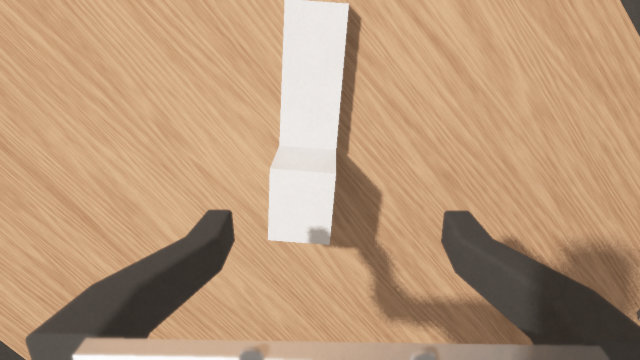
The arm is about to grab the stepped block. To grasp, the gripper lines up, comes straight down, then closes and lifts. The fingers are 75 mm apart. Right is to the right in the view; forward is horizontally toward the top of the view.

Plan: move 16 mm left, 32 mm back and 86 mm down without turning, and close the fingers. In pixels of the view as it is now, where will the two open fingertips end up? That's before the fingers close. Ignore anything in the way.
[243, 204] and [374, 204]

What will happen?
It's held firmly, and lifts cleanly.

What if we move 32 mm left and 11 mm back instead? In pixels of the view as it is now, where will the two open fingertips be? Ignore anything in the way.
[150, 250] and [350, 251]

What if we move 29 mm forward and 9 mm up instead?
[220, 159] and [458, 159]

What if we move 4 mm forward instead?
[232, 216] and [443, 217]

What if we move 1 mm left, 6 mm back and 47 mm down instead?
[253, 190] and [415, 190]

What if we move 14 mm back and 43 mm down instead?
[255, 209] and [418, 210]

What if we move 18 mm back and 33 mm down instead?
[252, 227] and [421, 228]

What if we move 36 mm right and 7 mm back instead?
[331, 244] and [540, 246]

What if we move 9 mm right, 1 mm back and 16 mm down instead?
[264, 209] and [455, 210]
